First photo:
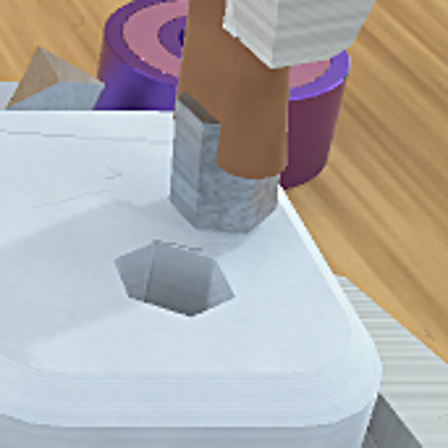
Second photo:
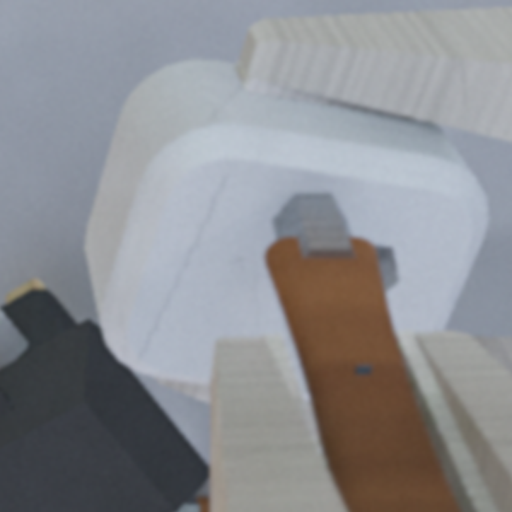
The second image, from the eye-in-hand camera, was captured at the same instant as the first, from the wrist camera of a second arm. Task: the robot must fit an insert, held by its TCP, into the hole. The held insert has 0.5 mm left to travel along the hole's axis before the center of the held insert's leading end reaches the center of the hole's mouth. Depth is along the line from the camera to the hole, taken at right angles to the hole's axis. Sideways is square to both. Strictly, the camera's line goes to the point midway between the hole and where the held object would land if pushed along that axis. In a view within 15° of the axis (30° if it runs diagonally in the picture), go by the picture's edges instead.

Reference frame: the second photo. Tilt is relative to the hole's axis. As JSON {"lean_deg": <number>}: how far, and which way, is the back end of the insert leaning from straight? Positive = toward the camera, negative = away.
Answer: {"lean_deg": -4}

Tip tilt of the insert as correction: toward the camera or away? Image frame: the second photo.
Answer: As correction, the tip should be tilted 4° away from the camera.

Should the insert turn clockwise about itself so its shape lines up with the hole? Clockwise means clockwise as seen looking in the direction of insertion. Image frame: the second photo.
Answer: yes

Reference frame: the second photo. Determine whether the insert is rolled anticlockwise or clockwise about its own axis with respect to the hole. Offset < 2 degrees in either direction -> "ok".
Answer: anticlockwise

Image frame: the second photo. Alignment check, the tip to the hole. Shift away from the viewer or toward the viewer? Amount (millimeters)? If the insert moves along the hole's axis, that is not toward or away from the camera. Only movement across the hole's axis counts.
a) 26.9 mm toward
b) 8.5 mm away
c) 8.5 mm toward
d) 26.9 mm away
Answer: b
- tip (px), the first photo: x=222, y=208
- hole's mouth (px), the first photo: x=173, y=278
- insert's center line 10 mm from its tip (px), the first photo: x=233, y=81
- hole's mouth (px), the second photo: x=360, y=274
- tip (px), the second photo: x=308, y=218
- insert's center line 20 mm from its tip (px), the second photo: x=353, y=368
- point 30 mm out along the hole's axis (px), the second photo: x=467, y=489
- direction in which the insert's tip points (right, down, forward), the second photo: [0.01, -0.58, 0.81]
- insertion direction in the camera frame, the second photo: [-0.04, -0.50, 0.87]
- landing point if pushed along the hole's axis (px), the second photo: x=307, y=215
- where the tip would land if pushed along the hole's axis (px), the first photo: x=220, y=214
